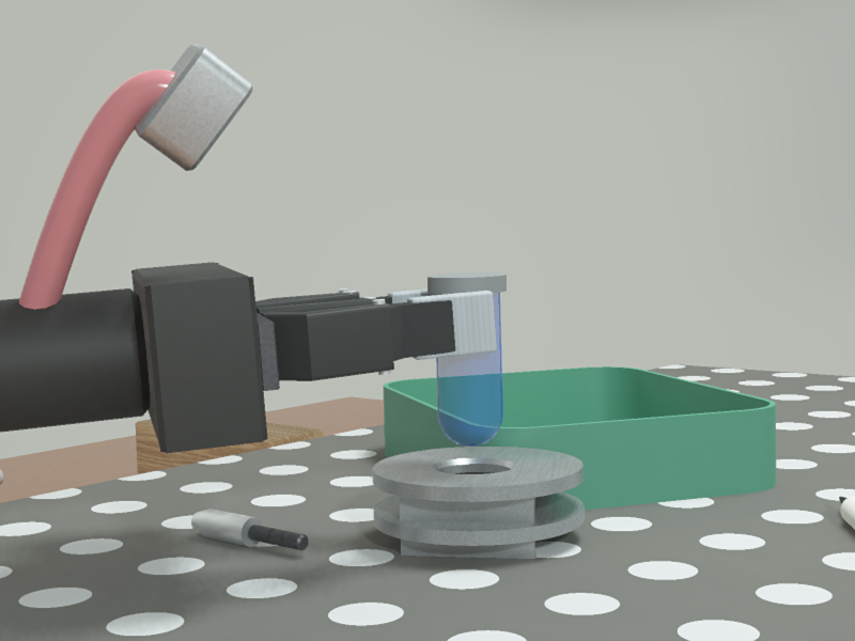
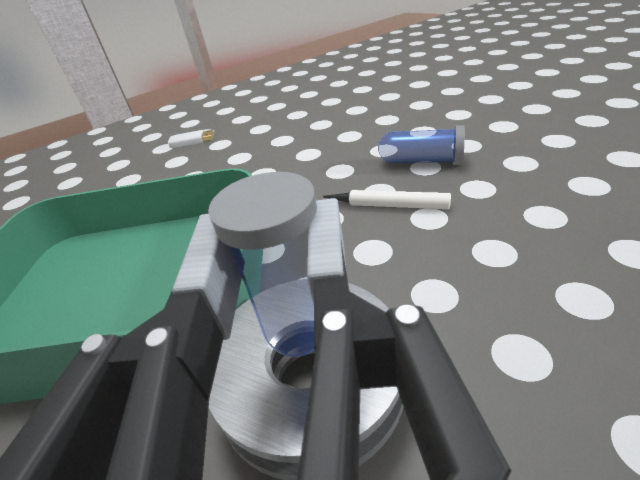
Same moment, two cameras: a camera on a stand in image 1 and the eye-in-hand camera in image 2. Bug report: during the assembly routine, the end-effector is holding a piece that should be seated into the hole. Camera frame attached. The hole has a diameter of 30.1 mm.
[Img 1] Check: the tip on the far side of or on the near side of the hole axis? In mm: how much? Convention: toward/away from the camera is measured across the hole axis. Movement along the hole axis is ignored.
Near side, 0.2 mm
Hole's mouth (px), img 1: (473, 466)
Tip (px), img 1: (471, 445)
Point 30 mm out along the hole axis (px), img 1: (472, 391)
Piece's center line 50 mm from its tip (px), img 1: (468, 321)
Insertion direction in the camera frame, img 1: [0.03, 1.00, 0.09]
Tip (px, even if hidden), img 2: (300, 341)
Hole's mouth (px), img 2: (304, 352)
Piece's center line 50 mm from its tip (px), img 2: (274, 245)
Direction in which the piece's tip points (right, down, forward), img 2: [0.15, 0.78, 0.61]
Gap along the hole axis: 8.5 mm
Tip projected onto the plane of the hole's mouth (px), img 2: (304, 354)
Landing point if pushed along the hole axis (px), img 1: (471, 466)
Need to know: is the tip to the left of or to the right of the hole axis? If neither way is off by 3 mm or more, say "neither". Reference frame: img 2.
neither
